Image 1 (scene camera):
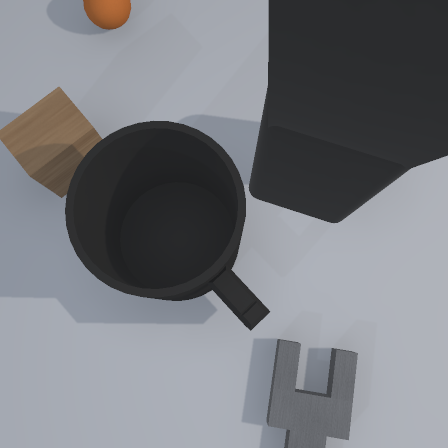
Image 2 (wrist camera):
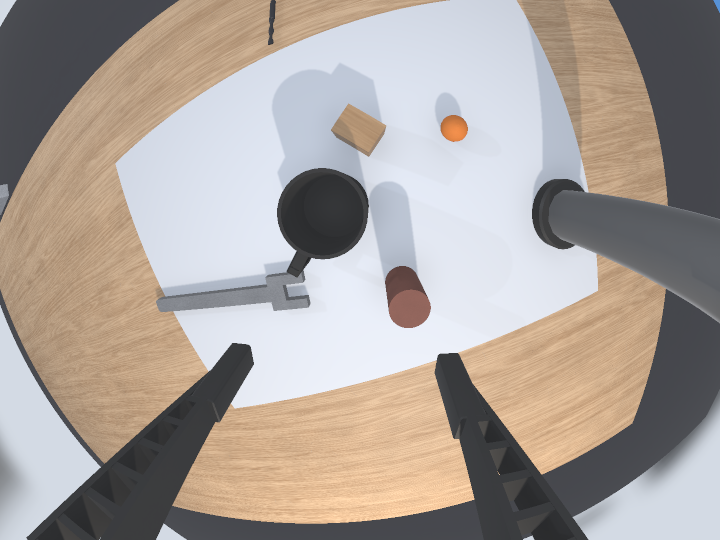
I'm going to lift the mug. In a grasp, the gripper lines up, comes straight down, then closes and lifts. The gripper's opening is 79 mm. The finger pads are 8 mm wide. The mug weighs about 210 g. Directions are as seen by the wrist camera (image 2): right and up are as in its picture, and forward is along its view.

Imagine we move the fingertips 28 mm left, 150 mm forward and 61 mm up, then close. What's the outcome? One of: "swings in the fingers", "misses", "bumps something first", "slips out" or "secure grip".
secure grip
